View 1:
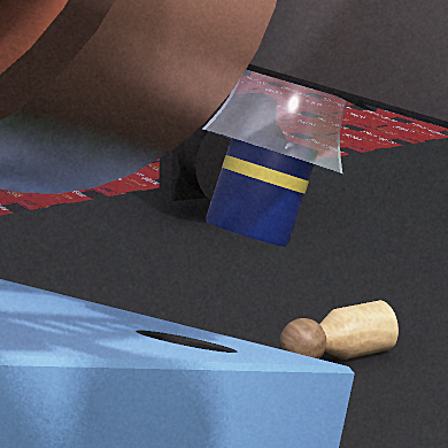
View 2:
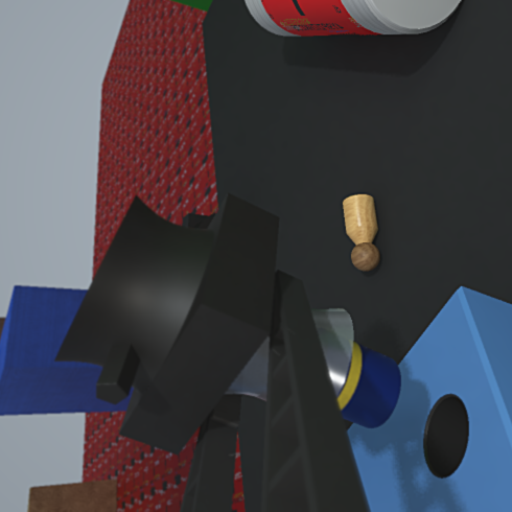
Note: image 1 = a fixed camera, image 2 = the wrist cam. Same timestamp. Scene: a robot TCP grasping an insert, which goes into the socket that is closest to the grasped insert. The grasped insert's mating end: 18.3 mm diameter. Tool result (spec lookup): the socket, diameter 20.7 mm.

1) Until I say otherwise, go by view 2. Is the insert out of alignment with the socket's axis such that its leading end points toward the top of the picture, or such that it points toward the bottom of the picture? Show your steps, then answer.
Leading end at (381, 393)
50 mm back along its center line: (203, 319)
If it were straight, that would be at (195, 333)
The difference has a component of 15.8 px toward the top of the picture
At about 4.35 px/mm, that's 15.8 / 4.35 = 3.6 mm
Its rear end leans asin(3.6 / 50) = 4° that way, so its leading end points toward the bottom of the picture
=> Down
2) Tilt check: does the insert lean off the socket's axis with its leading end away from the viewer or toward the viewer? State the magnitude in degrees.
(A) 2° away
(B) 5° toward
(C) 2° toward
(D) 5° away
D
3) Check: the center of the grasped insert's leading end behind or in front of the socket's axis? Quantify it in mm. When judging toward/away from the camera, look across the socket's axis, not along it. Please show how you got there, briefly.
View 2: leading end at (381, 393), socket at (444, 434)
View 1: leading end at (246, 234), socket at (186, 341)
Let g be the gap along the axis, d the offset away from view 2's camera, and s the offset downward in view 2
s ≈ -5.1 mm
In view 2 it looks 16.9 mm out along the axis: 0.85 g + 0.53 d + 0.01 s = 16.9
In view 1 it looks 24.3 mm out along the axis: 1.0 g + 0.08 d - 0.02 s = 24.3
Solving: g = 24.8 mm, d = -7.8 mm
=> 7.8 mm in front
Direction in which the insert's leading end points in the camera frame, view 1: [-0.30, 0.95, -0.03]
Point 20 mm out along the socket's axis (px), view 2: (379, 414)
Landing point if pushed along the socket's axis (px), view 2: (465, 420)
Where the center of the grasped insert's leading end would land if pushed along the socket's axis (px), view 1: (220, 350)
